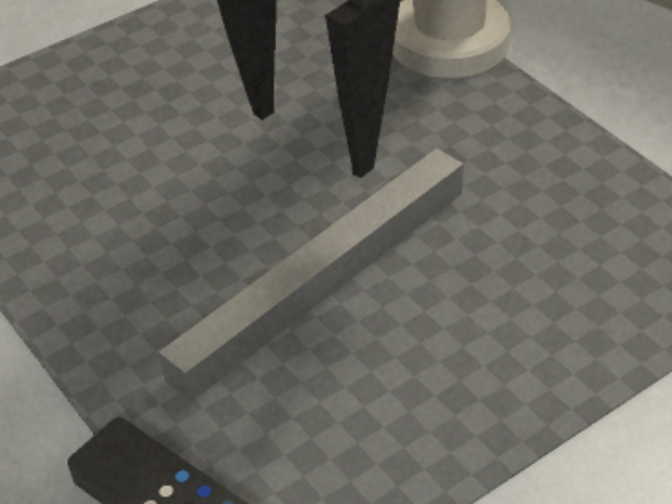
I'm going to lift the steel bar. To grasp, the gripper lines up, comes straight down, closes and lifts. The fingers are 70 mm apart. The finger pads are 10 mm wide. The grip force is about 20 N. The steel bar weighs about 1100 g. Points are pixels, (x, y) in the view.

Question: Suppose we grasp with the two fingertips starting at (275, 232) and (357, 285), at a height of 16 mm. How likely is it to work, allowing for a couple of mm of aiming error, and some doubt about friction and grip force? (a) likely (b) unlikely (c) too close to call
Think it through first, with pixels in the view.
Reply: Way in: clear.
The fingers overlap it by 10 mm from their tips.
Width at the pads: 23 mm
Once gripped, the pads press on it head-on.
Weight: about 1100 g
Center of mass: (322, 266), 0 mm horizontally from the middle of where it's gripped
The pads can hold that.
Answer: a
